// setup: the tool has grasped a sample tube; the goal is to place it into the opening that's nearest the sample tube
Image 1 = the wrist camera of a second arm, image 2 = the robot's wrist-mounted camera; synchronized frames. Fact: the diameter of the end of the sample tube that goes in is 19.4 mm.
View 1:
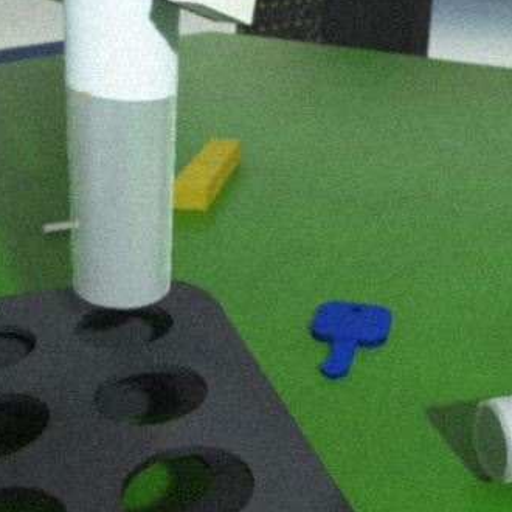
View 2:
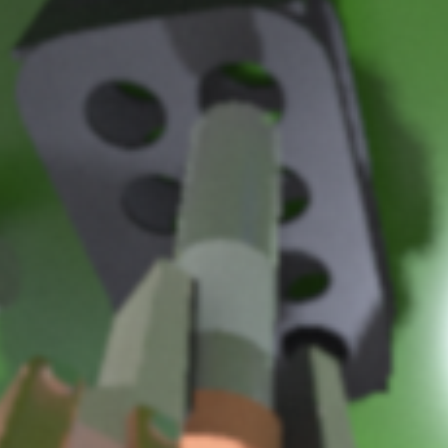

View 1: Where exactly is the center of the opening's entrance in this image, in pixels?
(124, 324)

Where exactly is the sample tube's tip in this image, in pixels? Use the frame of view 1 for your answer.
(122, 288)

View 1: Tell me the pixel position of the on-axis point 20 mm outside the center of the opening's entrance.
(114, 239)

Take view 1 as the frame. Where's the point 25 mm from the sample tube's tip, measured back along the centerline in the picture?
(122, 175)

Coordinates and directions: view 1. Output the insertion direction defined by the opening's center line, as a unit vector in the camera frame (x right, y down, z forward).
[-0.03, 0.88, 0.47]

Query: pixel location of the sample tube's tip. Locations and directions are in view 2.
(236, 134)

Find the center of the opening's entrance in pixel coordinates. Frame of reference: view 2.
(240, 99)

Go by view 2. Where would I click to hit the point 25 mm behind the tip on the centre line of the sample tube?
(229, 212)

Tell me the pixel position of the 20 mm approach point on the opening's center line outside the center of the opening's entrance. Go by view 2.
(225, 150)

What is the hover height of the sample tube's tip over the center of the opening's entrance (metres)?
0.010

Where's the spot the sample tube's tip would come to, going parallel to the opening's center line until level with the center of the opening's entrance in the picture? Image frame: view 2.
(243, 109)

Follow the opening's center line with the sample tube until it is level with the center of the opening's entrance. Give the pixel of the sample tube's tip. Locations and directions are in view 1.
(126, 330)

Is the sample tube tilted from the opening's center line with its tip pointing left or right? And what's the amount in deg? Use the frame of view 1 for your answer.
5° left

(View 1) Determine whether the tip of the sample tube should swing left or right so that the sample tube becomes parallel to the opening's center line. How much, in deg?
5° right

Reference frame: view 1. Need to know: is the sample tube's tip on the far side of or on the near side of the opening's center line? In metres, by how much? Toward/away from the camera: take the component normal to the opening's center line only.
0.003 m to the near side

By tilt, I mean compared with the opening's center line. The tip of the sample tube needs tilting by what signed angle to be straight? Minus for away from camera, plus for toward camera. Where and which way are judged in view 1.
+4°

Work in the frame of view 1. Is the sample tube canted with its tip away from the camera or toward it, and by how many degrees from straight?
Tip away from the camera, 4°

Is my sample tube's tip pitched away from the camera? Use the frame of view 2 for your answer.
No.

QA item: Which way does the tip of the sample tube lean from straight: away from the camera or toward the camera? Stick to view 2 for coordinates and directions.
The tip leans 2° toward the camera.

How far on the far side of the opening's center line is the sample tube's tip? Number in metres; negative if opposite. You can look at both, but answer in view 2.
0.002
